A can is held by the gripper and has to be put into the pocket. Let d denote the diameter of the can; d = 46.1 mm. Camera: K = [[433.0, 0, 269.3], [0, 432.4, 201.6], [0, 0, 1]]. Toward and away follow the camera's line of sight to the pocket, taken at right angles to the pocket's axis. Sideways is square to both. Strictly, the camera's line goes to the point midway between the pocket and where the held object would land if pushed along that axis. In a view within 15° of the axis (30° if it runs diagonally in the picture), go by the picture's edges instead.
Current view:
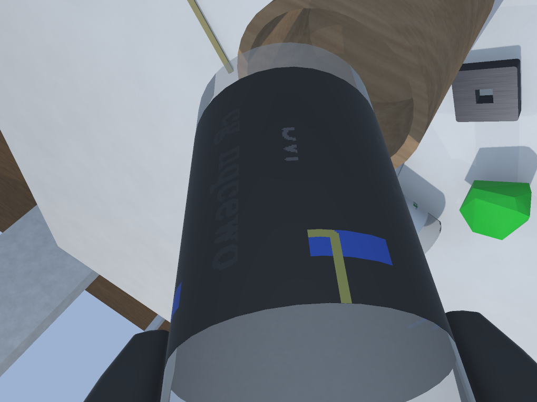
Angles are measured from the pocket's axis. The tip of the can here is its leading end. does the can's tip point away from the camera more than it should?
yes
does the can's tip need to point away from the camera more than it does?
no
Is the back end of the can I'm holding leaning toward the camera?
Yes.
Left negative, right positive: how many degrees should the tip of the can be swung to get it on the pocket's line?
26°
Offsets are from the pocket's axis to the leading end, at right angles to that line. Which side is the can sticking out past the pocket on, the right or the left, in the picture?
left
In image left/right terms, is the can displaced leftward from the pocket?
Yes
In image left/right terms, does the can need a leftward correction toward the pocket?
No
